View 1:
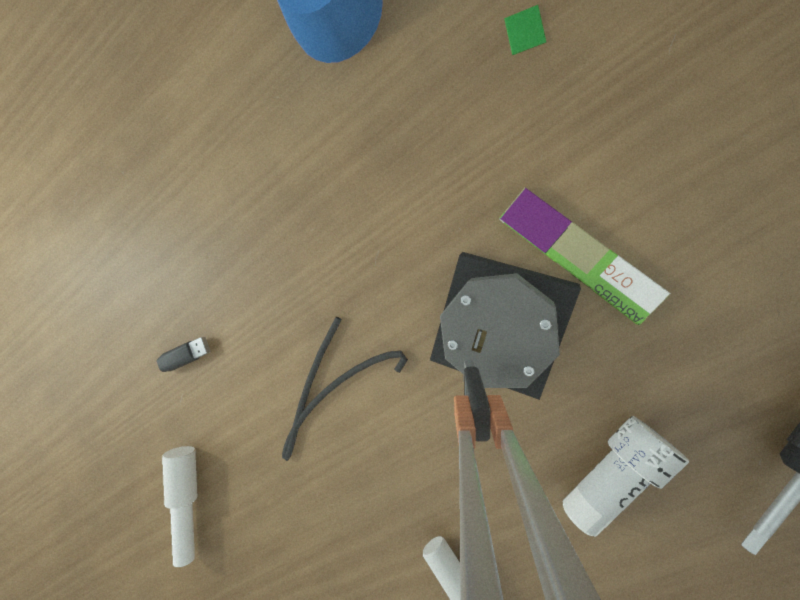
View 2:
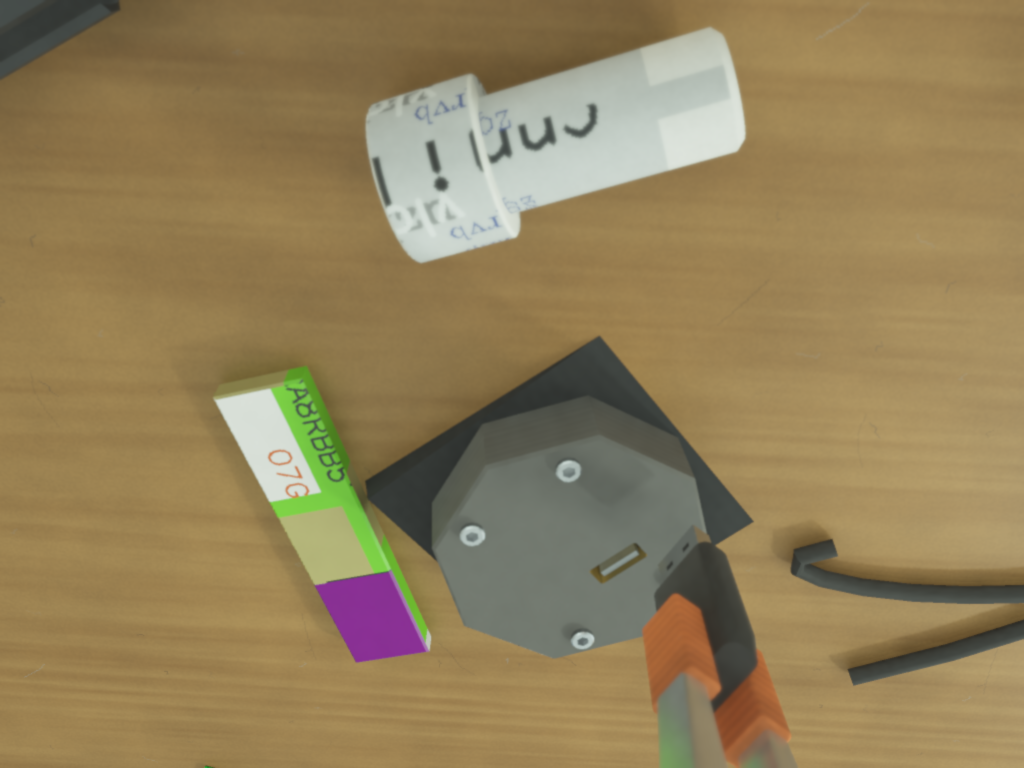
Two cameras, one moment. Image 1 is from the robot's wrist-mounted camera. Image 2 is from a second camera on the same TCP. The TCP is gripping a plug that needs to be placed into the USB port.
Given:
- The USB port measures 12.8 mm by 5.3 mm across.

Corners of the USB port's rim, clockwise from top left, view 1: [477, 328], [487, 331], [480, 353], [471, 350]

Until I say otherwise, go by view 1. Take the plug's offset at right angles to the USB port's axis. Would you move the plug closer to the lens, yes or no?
Yes
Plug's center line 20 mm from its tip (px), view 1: [473, 390]

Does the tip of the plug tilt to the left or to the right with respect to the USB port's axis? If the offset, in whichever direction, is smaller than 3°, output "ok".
Left

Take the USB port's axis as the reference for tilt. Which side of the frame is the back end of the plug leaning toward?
Right
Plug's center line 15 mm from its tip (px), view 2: [691, 584]
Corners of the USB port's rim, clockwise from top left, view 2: [588, 571], [635, 541], [648, 555], [601, 584]
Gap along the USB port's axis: 7.2 mm
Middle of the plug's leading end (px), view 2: [683, 550]
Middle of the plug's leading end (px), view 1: [468, 370]
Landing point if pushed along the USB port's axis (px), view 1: [470, 366]

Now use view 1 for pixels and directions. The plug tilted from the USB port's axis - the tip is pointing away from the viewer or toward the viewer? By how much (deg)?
1° toward
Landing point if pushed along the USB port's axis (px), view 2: [675, 529]
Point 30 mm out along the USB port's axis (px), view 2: [644, 664]
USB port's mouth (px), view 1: [479, 340]

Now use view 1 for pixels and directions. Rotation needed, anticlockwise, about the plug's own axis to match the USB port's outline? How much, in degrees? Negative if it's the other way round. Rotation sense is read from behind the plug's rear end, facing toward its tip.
-17

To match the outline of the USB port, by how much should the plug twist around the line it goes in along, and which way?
Clockwise, 17°.
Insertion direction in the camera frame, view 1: [0.31, -0.16, 0.94]
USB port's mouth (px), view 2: [618, 563]

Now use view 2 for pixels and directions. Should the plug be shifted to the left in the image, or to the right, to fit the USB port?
It should be shifted to the left.

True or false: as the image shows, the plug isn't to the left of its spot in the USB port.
True
